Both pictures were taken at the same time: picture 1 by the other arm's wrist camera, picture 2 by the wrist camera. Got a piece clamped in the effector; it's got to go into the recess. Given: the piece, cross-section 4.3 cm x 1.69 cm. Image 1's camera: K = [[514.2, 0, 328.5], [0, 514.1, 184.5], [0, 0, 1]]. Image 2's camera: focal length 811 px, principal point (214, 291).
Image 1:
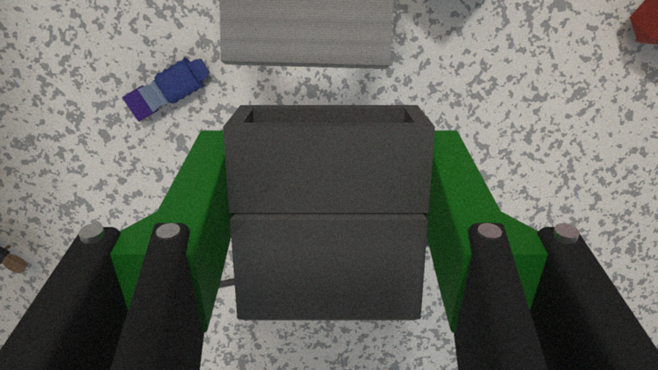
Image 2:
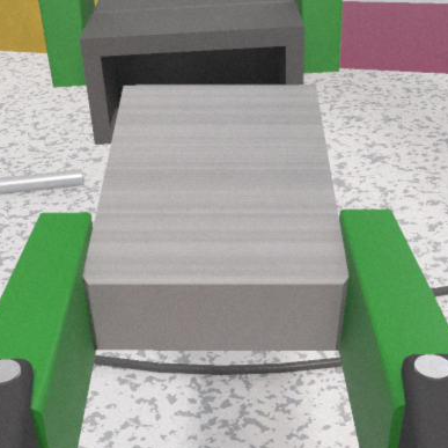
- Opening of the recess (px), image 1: (329, 114)
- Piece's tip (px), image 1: (307, 66)
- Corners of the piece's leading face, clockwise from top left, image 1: (225, 64), (386, 68), (382, 69), (237, 65)
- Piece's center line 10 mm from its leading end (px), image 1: (308, 28)
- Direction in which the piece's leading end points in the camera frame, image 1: [-0.03, 0.98, 0.22]
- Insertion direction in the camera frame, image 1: [0.00, 0.94, 0.35]
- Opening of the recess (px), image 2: (195, 87)
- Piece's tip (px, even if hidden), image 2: (220, 117)
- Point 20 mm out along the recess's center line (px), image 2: (193, 117)
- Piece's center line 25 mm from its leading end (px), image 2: (218, 176)
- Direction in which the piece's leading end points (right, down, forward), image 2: [0.02, -0.66, 0.76]
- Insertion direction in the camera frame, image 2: [0.00, -0.54, 0.84]
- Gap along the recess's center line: 12.5 mm
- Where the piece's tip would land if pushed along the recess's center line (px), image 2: (219, 98)
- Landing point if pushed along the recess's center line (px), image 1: (308, 112)
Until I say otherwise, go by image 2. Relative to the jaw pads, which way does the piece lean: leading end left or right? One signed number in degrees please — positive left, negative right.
-1
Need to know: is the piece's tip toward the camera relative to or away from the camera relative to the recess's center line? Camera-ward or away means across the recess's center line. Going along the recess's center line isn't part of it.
Away
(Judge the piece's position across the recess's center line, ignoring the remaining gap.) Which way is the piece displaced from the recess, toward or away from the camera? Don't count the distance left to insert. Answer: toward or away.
away
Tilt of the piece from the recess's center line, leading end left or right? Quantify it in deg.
Right, 1°
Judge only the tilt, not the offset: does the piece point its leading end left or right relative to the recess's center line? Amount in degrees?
Right, 1°
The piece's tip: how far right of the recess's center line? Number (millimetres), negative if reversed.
5.9
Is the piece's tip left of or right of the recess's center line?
Right
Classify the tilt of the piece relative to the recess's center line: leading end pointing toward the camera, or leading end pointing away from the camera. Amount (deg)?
Toward, 8°
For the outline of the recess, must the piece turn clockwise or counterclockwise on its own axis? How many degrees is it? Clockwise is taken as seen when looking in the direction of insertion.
Counterclockwise, 3°
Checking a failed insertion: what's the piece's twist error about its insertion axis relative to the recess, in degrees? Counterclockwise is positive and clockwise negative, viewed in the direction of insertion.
-3°
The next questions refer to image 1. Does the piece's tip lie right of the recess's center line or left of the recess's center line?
Left
